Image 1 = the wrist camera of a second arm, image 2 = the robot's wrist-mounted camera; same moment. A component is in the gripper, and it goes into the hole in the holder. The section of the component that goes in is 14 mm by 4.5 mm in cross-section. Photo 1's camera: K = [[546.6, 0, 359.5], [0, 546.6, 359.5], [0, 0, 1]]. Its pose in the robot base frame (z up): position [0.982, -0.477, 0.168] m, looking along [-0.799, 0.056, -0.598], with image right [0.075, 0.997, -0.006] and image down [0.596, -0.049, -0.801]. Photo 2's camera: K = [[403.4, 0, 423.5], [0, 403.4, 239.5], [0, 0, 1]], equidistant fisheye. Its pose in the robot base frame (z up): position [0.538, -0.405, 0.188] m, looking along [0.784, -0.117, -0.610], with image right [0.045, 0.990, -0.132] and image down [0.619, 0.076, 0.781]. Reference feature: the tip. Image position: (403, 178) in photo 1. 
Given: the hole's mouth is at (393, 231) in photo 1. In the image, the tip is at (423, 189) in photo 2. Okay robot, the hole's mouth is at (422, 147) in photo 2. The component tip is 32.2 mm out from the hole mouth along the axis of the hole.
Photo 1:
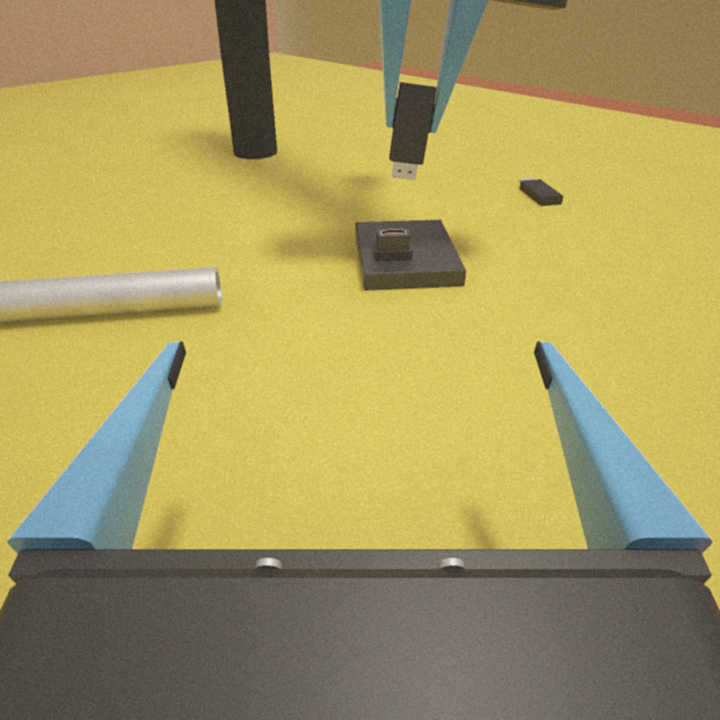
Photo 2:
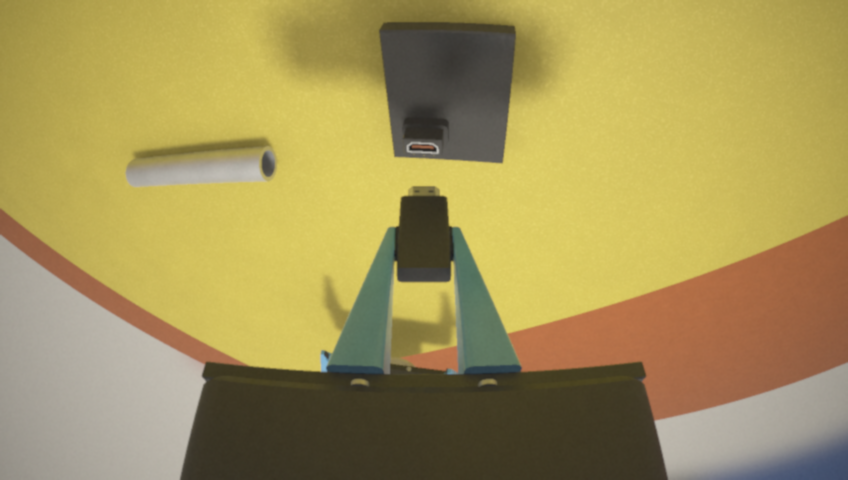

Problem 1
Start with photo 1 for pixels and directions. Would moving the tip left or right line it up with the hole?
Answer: left

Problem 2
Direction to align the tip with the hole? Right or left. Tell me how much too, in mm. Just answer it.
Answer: left, 4.8 mm

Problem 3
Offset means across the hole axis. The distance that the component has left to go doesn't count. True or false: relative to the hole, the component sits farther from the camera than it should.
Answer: True

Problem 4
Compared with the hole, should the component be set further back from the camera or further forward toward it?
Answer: Further forward

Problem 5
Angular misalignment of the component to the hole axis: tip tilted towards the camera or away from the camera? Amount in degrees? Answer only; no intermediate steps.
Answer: towards, 7.8 degrees

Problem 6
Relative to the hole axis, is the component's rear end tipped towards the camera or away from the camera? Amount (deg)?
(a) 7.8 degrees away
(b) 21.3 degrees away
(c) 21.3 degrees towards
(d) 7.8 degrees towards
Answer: a
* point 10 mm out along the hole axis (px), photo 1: (393, 216)
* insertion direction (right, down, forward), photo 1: [0.01, 0.80, 0.60]
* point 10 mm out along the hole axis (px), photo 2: (419, 160)
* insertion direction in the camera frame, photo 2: [0.13, -0.78, 0.61]
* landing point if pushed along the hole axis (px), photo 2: (432, 144)
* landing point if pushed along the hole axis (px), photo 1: (401, 230)
